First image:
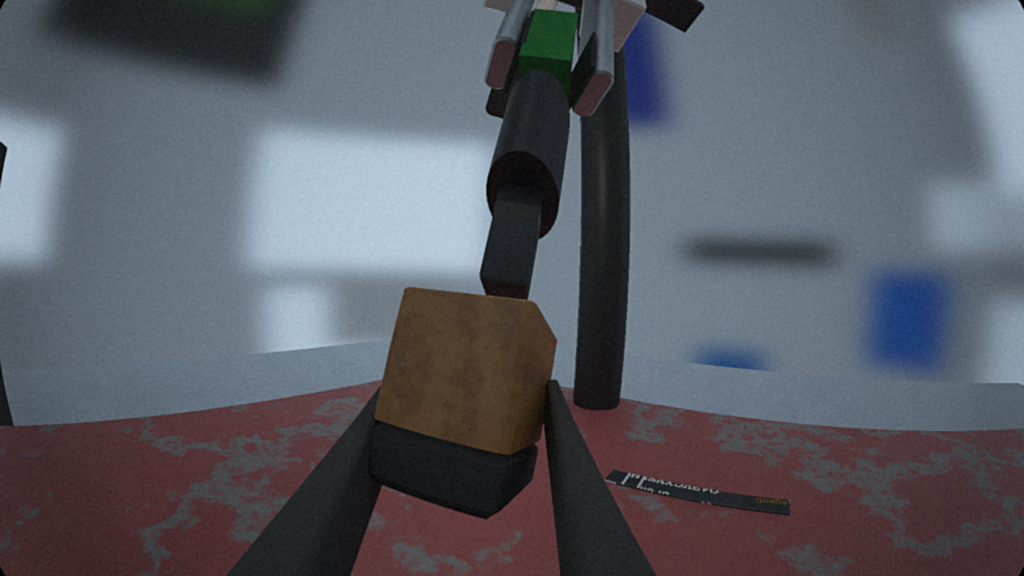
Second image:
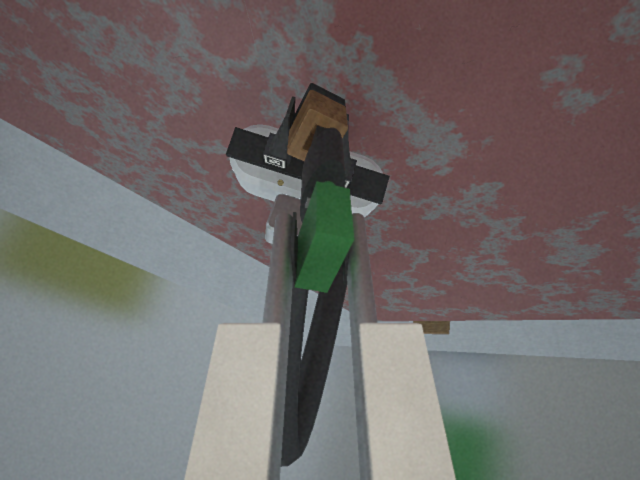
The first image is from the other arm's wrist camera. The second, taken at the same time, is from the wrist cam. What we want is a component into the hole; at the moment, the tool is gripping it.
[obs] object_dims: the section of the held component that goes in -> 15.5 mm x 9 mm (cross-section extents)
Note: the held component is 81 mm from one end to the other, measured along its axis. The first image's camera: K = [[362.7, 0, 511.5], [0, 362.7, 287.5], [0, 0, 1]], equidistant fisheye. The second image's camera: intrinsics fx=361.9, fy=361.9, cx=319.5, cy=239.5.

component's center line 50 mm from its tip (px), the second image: [321, 206]

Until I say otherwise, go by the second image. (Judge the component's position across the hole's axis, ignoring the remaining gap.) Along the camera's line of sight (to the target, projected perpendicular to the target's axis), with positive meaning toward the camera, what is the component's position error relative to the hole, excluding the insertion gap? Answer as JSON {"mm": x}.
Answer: {"mm": 3.9}

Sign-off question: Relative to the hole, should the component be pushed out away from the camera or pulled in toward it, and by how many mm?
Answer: Out away from the camera, 3.9 mm
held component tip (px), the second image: [321, 140]
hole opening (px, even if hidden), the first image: [490, 316]
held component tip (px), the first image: [504, 293]
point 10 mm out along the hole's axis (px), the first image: [500, 267]
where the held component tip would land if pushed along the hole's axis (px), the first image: [499, 322]

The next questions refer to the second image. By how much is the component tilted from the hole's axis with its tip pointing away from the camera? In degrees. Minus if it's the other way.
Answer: 0
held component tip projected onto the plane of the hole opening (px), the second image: [321, 134]
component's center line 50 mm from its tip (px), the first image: [540, 113]
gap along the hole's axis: 6.1 mm

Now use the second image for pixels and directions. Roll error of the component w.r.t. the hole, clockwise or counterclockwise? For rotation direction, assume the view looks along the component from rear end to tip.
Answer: counterclockwise
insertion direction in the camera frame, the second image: [0.00, -0.72, 0.69]
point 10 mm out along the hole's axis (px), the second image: [316, 151]
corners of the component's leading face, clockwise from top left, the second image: [317, 125], [334, 129], [325, 154], [309, 150]
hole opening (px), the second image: [316, 141]

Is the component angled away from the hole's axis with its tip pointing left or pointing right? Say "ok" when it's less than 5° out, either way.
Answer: ok

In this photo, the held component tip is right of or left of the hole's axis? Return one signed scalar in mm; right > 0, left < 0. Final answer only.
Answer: 2.4

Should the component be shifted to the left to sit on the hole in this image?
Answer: Yes

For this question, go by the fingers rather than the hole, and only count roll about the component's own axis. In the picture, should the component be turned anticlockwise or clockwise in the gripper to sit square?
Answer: anticlockwise

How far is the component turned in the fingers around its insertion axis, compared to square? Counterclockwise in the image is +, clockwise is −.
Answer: -16°
